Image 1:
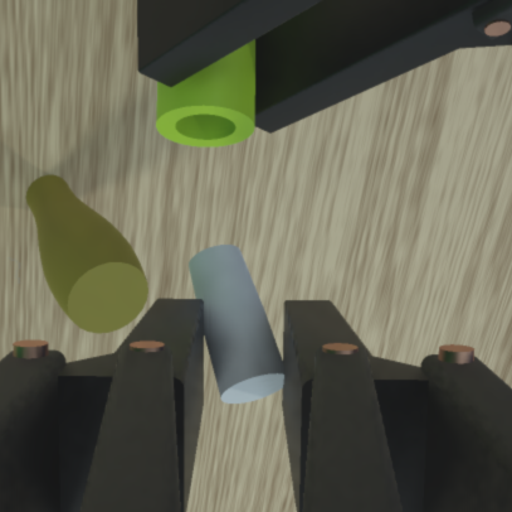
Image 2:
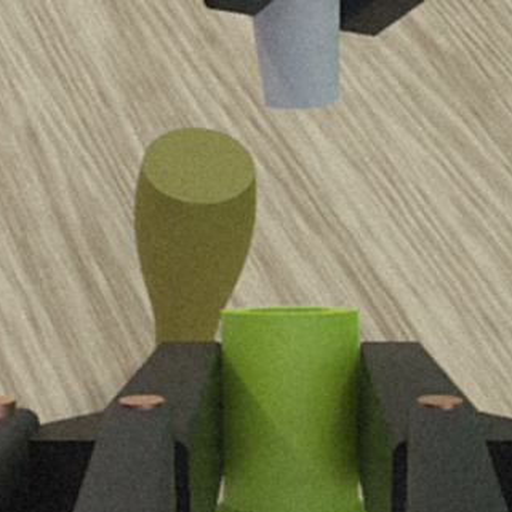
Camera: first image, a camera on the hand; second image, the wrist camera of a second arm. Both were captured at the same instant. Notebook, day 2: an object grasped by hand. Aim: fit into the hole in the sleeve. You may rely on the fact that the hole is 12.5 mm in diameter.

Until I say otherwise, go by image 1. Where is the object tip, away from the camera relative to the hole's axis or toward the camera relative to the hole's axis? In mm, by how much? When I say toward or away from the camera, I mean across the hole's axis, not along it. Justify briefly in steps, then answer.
Image 1: tip at (214, 258), hole at (205, 127)
Image 2: tip at (302, 100), hole at (289, 310)
Let g be the gap along the axis, d the offset away from image 1's camera, and s the offset to the right in image 1
s ≈ 2.3 mm
In image 1 it looks 24.9 mm out along the axis: 0.91 g + 0.41 d = 24.9
In image 2 it looks 2.0 mm across the axis (right is positive): -0.69 d - 0.72 s = 2.0
Solving: g = 29.7 mm, d = -5.3 mm
Final answer: Toward, 5.3 mm
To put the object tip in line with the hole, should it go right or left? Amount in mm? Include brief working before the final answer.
Tip at (214, 258), hole at (205, 127)
Gap along the axis ≈ 29.7 mm
Pushed straight in, it lands at (216, 116)
Its miss has a component of 11.3 px right
Scale that way ≈ 4.92 px/mm
Offset = 11.3 / 4.92 = 2.3 mm
Final answer: Left, 2.3 mm
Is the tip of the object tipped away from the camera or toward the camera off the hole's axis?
Away
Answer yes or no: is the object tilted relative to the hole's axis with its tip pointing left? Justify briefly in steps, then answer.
Tip at (214, 258)
20 mm back along its center line: (243, 351)
If it were straight, that would be at (212, 360)
The difference has a component of 30.0 px right
At about 5.35 px/mm, that's 30.0 / 5.35 = 5.6 mm
Its back end leans asin(5.6 / 20) = 16° that way, so its tip points left
Final answer: Yes
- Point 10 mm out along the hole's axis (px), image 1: (204, 172)
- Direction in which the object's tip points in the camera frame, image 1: [-0.28, -0.88, 0.39]
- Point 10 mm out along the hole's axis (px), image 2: (289, 241)
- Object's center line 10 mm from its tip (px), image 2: (296, 27)
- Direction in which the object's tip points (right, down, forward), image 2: [0.09, 0.90, 0.43]
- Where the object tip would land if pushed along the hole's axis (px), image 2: (303, 312)
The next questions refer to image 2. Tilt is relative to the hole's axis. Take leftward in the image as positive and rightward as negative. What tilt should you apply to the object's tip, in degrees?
5°
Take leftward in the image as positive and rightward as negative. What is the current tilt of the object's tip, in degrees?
-5°
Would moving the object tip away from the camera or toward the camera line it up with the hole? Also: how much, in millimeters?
Away, 5.4 mm
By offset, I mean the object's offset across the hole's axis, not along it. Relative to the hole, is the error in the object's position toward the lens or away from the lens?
Toward the lens
